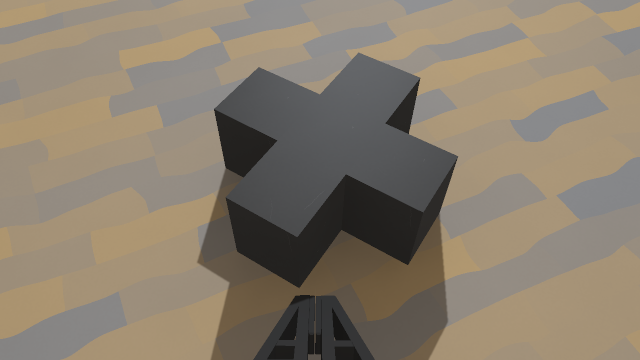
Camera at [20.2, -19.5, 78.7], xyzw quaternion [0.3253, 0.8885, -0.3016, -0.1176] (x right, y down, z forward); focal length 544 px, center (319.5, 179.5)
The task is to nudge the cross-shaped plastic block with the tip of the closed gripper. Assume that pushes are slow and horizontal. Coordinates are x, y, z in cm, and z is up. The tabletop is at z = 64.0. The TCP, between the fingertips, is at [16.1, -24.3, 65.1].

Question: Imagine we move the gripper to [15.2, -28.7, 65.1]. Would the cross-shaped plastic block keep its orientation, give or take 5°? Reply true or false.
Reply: false
